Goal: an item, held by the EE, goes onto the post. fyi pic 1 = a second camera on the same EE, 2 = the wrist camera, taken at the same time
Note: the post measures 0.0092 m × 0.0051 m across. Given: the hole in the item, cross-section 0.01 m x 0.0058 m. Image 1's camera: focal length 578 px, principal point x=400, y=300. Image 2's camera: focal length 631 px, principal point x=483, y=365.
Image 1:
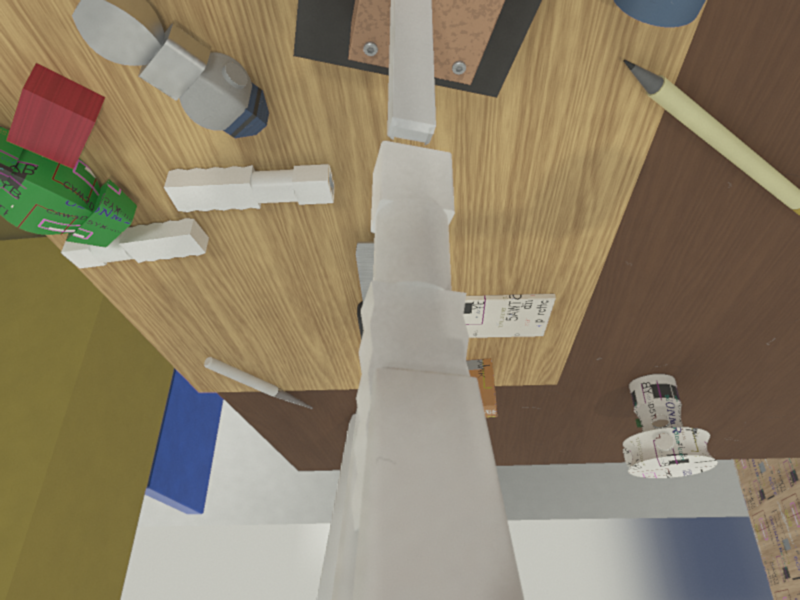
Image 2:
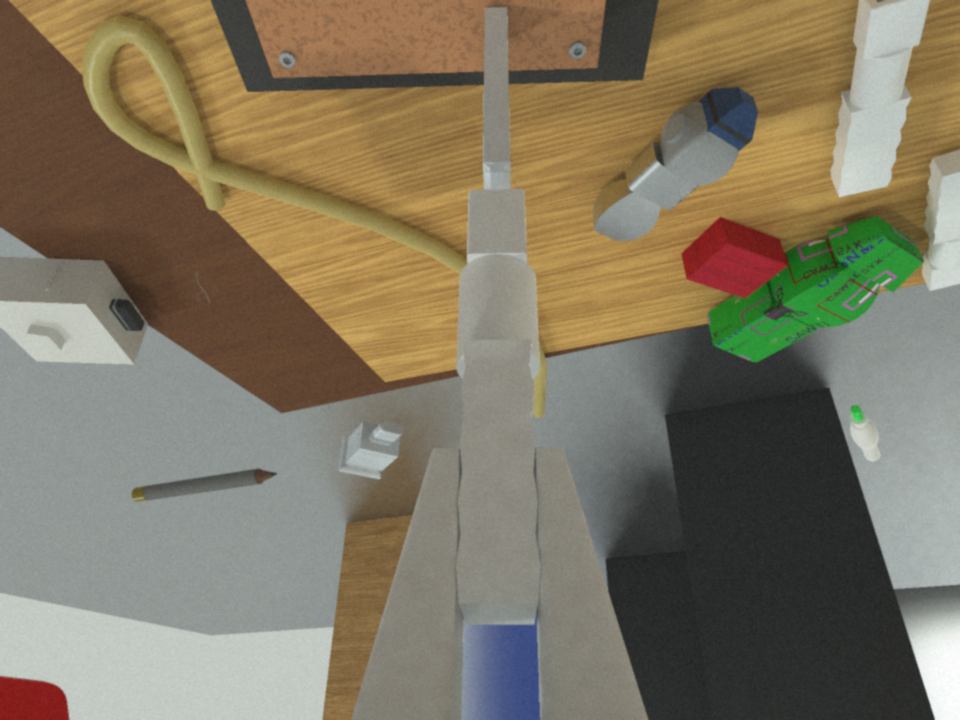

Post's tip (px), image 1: x=411, y=134
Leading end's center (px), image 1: x=411, y=163
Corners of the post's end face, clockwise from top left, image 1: x=393, y=122, x=434, y=130, x=428, y=146, x=388, y=139
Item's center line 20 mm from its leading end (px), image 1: x=411, y=243
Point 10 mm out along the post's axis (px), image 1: x=411, y=170
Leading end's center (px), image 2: x=497, y=217
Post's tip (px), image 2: x=497, y=185
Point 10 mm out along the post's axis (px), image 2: x=497, y=224
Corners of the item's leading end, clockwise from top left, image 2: x=468, y=188, x=524, y=187, x=523, y=242, x=472, y=243
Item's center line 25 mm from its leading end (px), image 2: x=497, y=329
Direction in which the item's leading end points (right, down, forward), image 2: [0.01, -0.85, 0.52]
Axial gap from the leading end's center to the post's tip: 8.2 mm
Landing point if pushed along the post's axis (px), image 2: x=497, y=185
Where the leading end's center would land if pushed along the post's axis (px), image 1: x=411, y=134
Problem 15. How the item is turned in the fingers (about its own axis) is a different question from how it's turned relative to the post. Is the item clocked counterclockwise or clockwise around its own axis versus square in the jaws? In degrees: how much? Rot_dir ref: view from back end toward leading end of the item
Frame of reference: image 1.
0 degrees
